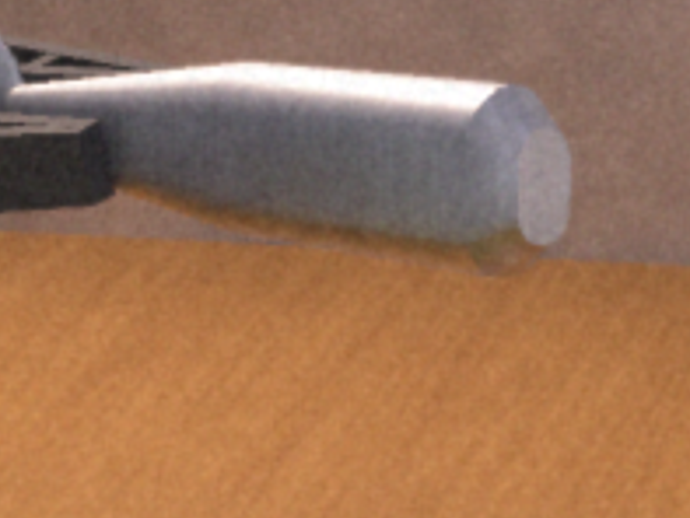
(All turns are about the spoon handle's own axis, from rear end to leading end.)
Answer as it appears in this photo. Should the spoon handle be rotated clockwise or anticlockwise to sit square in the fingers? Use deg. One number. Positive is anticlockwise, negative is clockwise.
15
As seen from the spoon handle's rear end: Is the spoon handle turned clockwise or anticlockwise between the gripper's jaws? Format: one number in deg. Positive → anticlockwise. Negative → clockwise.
15
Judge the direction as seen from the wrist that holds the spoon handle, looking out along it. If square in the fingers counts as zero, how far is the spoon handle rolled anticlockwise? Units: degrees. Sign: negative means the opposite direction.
15
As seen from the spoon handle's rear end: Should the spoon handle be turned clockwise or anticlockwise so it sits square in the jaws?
clockwise
